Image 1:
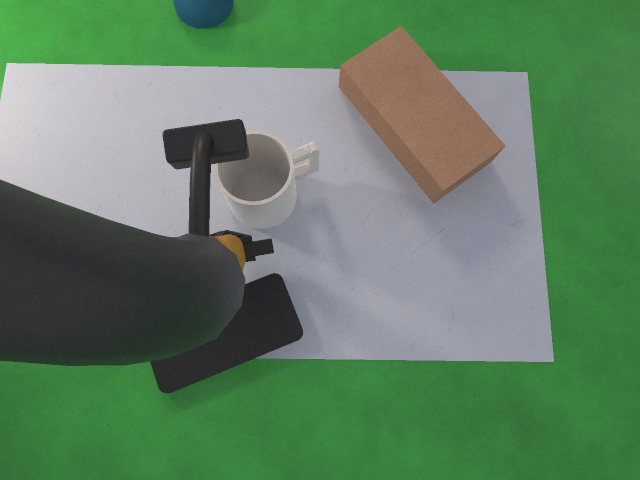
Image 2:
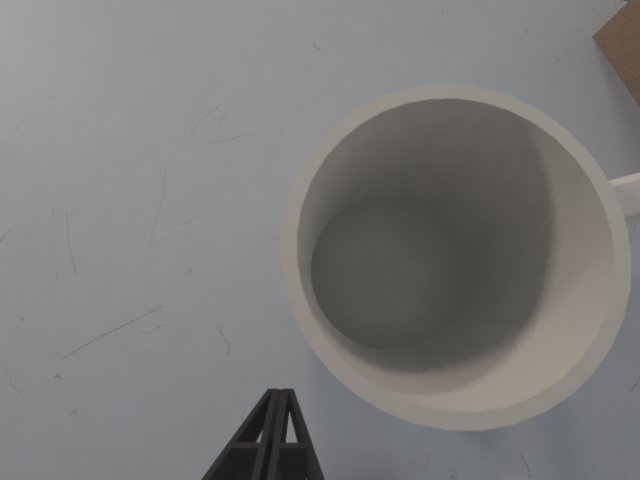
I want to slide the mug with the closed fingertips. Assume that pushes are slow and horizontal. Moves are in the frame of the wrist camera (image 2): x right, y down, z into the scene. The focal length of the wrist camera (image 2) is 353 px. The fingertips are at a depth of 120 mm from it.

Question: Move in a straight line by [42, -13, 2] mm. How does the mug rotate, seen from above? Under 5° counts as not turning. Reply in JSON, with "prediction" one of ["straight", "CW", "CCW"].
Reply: {"prediction": "CCW"}

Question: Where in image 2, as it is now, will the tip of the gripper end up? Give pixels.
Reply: [402, 357]

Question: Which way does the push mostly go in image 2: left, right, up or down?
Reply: right

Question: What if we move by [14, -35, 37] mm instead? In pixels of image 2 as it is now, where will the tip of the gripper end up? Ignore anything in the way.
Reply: [321, 282]

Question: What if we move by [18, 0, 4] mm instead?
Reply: [333, 393]
